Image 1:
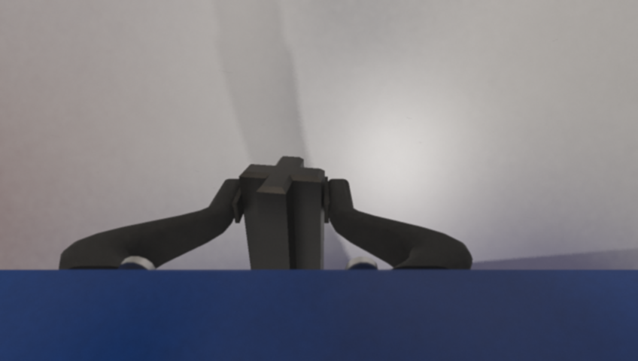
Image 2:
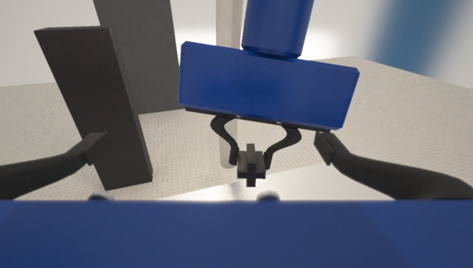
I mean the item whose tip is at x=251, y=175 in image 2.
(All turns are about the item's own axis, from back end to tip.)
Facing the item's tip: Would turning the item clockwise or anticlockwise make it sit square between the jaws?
Clockwise
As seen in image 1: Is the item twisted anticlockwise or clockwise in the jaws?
Clockwise
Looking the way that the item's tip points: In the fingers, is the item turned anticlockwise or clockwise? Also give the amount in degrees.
8.6° clockwise
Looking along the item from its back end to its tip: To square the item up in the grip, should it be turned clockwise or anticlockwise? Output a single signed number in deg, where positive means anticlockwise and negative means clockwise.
+8.6
